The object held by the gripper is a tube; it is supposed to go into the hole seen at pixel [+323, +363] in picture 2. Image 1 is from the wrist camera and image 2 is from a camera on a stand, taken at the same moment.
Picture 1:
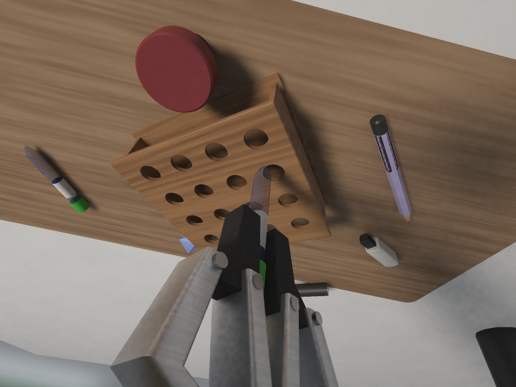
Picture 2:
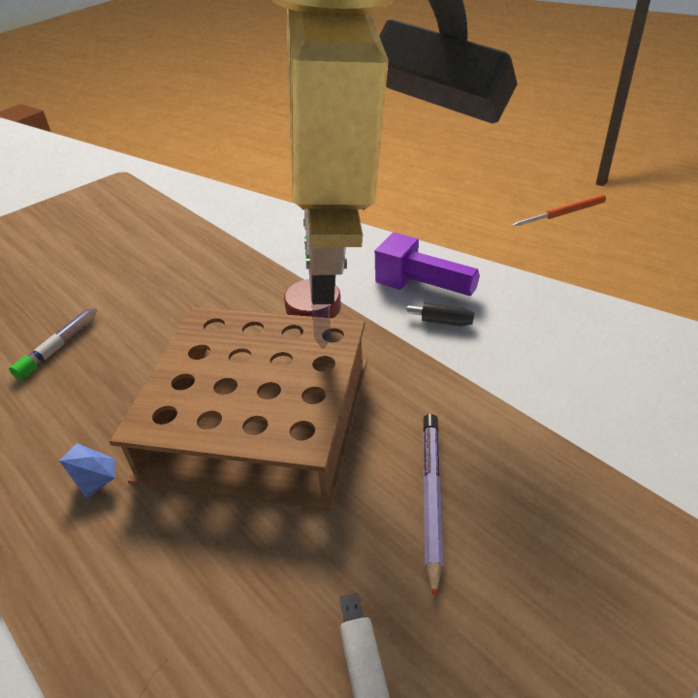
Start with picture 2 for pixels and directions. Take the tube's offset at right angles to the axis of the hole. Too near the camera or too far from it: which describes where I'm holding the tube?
Too far from it.
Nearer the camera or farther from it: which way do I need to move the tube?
Nearer the camera.
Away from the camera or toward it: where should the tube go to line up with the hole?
Toward it
